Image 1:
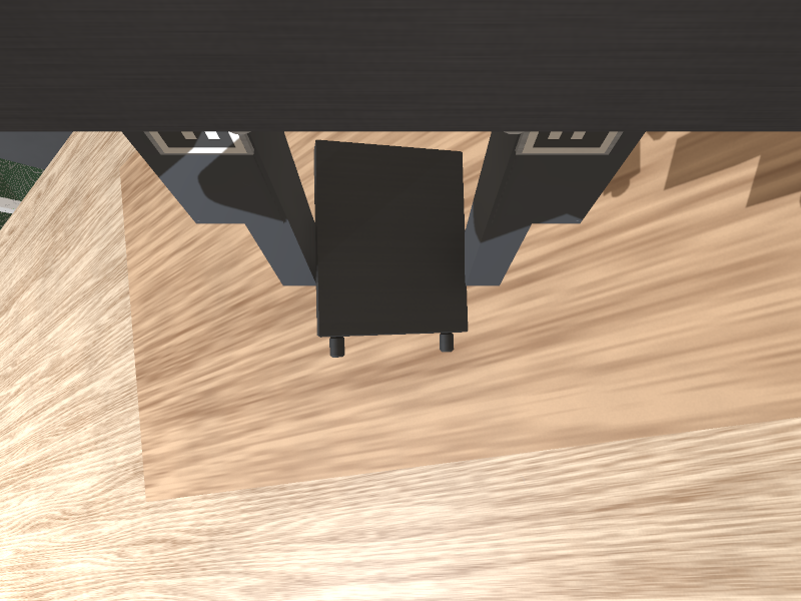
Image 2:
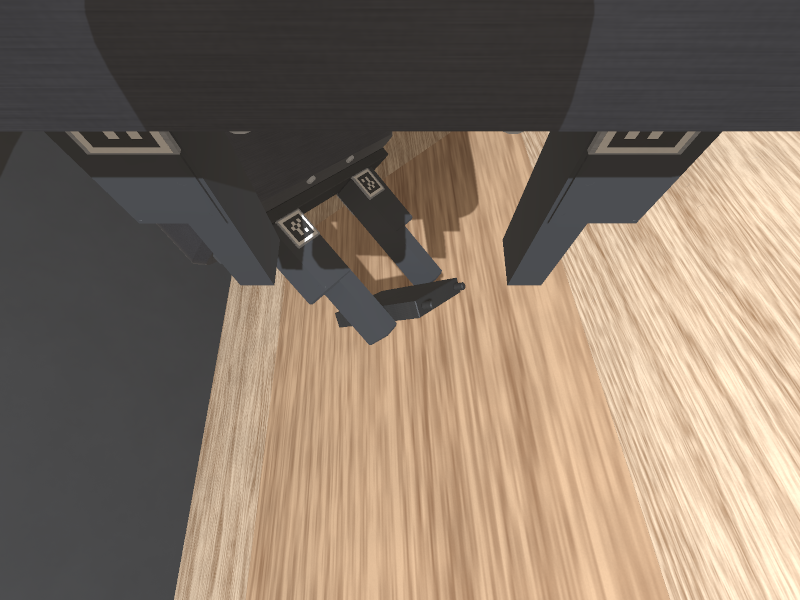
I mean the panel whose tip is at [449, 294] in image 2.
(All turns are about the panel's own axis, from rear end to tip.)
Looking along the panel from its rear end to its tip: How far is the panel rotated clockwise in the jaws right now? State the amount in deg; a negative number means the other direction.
-15
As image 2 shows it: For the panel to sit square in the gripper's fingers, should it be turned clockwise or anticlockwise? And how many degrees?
15° anticlockwise
